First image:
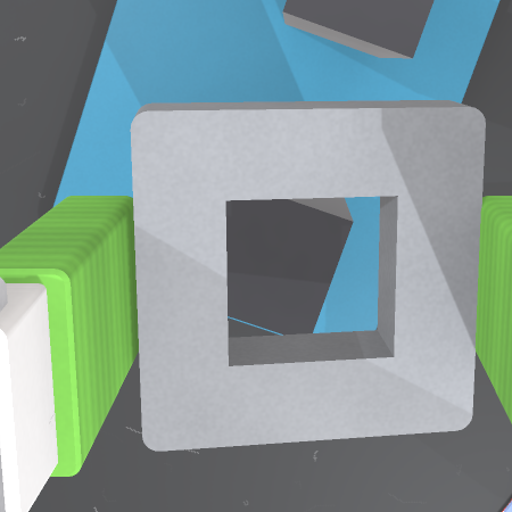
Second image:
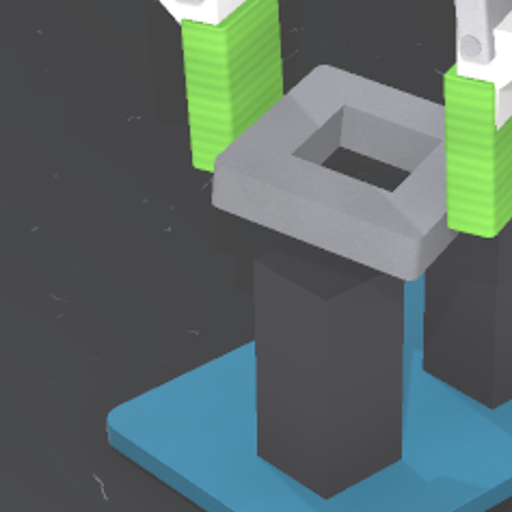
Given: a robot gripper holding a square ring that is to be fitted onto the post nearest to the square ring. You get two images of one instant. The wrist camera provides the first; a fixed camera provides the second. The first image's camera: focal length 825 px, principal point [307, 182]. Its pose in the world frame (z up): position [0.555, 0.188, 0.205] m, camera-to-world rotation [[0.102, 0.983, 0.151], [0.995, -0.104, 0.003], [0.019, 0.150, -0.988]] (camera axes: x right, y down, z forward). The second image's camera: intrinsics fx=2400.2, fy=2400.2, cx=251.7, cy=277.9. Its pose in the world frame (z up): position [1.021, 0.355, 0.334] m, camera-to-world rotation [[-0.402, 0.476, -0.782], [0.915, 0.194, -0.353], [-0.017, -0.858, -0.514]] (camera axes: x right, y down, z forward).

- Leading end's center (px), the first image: [302, 259]
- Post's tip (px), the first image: [268, 262]
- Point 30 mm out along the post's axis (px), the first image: [262, 313]
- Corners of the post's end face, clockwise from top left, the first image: [226, 178], [353, 221], [309, 343], [184, 301]
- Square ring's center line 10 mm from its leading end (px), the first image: [311, 279]
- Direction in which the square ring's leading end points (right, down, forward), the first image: [-0.14, -0.19, 0.97]
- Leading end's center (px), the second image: [362, 189]
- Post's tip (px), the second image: [329, 261]
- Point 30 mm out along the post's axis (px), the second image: [329, 142]
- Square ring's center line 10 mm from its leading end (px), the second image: [367, 151]
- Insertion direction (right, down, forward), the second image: [0.02, 0.86, 0.51]
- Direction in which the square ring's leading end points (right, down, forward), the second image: [-0.07, 0.80, 0.59]
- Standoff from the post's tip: 17.6 mm
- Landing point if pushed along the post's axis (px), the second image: [362, 258]
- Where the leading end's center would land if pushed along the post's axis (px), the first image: [301, 236]
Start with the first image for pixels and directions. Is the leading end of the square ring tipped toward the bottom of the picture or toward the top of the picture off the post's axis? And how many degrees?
Up, 2 degrees
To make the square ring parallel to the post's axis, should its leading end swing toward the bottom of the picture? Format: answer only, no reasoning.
Yes
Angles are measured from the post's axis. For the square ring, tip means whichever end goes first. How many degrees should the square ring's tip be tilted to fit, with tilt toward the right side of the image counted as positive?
7°
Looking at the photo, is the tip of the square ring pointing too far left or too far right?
It's pointing too far left.
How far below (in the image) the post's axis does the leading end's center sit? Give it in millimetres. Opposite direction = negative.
-4.8
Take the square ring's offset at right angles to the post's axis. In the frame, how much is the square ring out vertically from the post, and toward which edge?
4.8 mm, toward the top edge
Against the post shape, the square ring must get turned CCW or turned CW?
CW
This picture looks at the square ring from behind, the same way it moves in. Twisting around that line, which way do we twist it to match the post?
Clockwise.
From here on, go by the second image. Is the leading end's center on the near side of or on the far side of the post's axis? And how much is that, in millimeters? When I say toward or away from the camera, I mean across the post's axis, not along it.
Far side, 1.5 mm
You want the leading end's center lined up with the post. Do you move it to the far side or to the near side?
Near side
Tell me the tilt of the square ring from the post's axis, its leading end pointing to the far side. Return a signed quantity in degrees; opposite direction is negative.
+5
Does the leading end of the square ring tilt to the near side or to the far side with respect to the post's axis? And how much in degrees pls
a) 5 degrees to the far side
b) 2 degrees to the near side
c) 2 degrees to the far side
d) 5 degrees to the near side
a
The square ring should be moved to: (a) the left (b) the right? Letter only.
a
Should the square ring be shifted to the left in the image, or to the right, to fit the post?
It should be shifted to the left.
